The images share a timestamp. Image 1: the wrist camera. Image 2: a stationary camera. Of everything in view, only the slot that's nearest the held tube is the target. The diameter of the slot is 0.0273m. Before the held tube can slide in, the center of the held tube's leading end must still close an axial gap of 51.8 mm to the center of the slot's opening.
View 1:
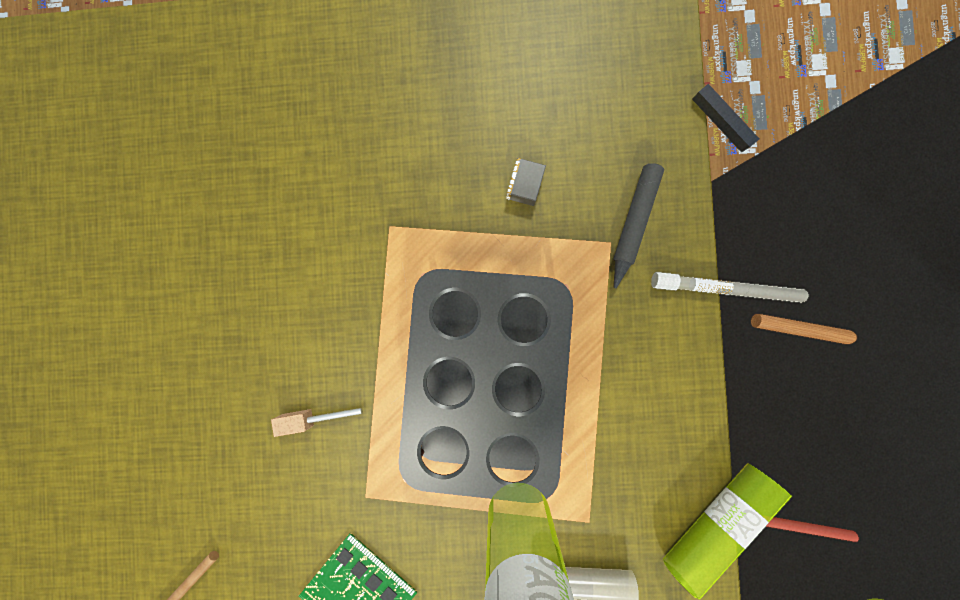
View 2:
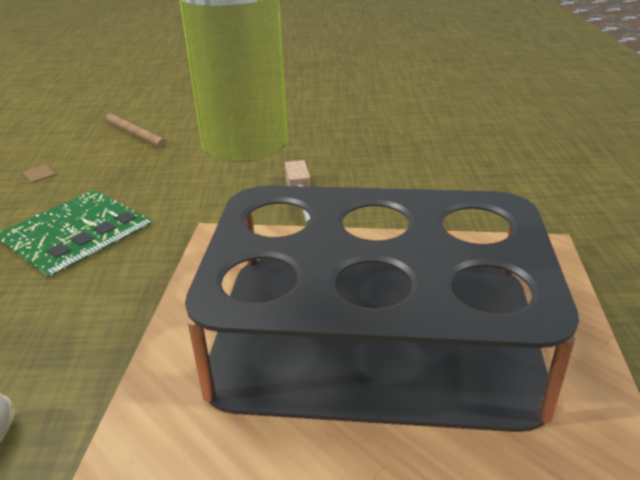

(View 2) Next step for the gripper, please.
It's lined up and straight, so guide it straight in.
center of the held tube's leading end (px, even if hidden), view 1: (518, 512)
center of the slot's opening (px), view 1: (512, 460)
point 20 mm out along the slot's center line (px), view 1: (514, 476)
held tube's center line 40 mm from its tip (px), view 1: (527, 586)
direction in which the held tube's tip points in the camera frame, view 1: [0.05, 0.02, 1.00]
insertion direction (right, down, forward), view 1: [0.05, 0.02, 1.00]
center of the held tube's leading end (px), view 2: (245, 144)
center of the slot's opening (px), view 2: (259, 276)
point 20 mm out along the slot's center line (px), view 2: (254, 229)
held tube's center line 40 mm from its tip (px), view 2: (231, 10)
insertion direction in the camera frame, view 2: [0.03, 0.83, 0.56]
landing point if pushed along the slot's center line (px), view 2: (259, 276)
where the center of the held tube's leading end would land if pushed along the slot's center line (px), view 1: (513, 460)
